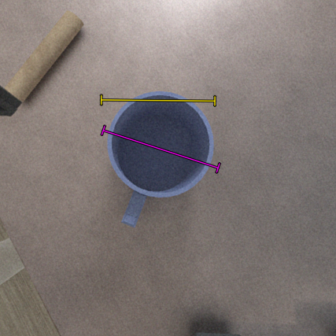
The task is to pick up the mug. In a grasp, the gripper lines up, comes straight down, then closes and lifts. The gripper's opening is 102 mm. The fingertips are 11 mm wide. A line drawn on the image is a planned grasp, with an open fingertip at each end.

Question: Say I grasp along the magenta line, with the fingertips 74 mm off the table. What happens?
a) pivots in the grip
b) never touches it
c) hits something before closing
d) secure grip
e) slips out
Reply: d
